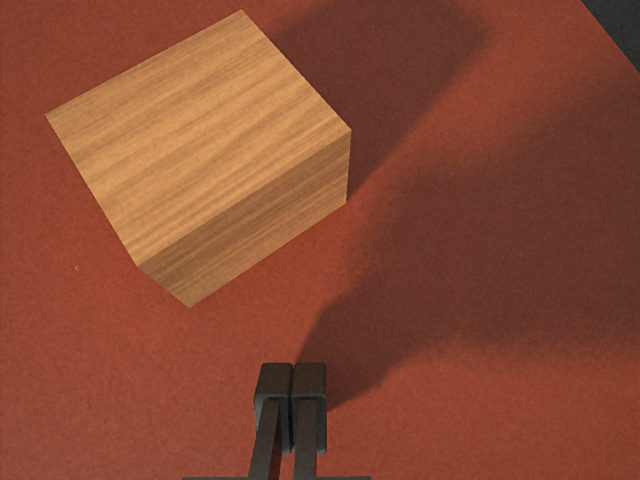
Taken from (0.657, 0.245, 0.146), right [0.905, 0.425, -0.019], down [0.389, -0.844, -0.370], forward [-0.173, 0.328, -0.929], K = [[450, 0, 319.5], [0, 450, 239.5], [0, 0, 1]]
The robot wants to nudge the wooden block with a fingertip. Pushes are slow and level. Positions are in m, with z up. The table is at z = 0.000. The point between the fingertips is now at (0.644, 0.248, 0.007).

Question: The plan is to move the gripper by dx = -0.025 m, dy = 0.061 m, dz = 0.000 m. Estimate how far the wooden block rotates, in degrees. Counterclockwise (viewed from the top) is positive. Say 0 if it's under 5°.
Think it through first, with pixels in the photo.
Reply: The push goes from (294, 390) to (308, 190).
In the photo, it goes mostly up.
The center of mass is at (214, 164). Projected to the push's height, it's at (224, 187).
The push's line passes right of the center of mass.
Pushing up, right of the center of mass, turns it counterclockwise.
Answer: 26
